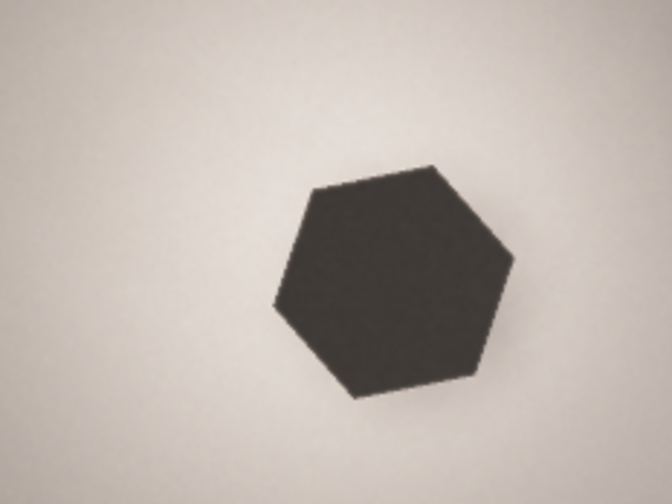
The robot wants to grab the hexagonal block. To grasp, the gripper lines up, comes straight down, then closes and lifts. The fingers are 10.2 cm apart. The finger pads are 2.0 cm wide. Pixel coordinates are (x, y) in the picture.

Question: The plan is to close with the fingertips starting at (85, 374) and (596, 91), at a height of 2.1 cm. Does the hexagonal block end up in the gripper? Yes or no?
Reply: Yes
